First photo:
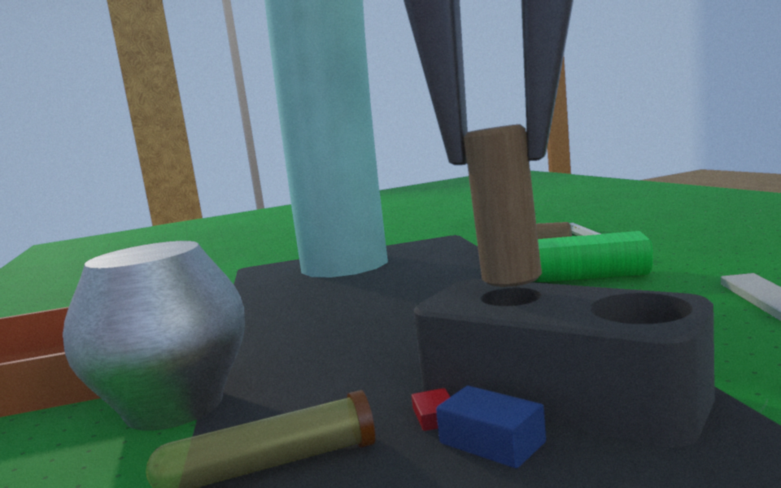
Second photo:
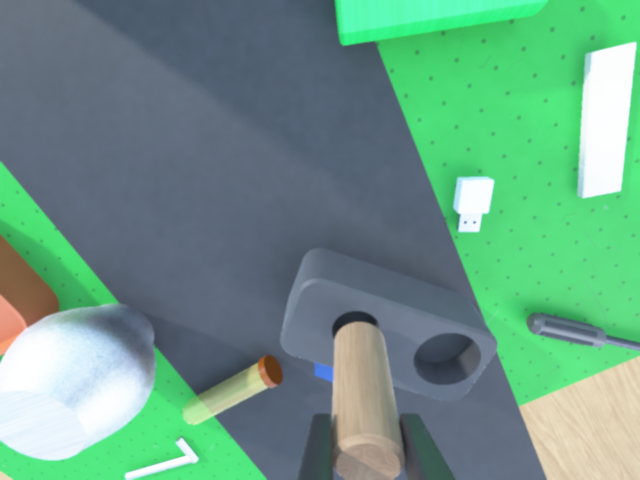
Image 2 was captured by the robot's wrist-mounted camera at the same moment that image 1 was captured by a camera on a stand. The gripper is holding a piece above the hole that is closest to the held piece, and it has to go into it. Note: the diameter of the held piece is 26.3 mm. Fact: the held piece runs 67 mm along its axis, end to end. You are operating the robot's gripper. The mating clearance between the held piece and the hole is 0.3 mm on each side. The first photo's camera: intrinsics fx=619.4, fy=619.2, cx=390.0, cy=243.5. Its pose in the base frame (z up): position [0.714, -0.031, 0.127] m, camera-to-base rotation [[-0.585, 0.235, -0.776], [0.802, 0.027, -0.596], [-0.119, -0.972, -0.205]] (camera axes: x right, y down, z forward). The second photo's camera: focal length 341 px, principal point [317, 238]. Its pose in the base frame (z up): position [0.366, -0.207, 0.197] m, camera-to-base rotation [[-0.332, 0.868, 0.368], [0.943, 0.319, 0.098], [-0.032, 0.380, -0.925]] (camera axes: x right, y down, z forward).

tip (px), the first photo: [512, 279]
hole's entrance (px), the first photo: [510, 296]
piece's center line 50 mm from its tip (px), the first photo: [498, 168]
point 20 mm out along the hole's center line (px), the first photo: [507, 253]
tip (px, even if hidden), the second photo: [359, 340]
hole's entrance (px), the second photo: [355, 331]
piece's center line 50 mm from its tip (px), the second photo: [365, 422]
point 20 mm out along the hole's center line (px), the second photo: [358, 356]
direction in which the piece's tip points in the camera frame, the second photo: [0.07, -0.38, 0.92]
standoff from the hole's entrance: 7.8 mm
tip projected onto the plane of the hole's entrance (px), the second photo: [358, 330]
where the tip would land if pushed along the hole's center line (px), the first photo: [513, 296]
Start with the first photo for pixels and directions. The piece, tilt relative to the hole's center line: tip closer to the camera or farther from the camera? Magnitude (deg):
0 degrees
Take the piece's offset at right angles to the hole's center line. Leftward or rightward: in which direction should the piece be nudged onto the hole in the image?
Leftward
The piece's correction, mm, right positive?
-1.2 mm
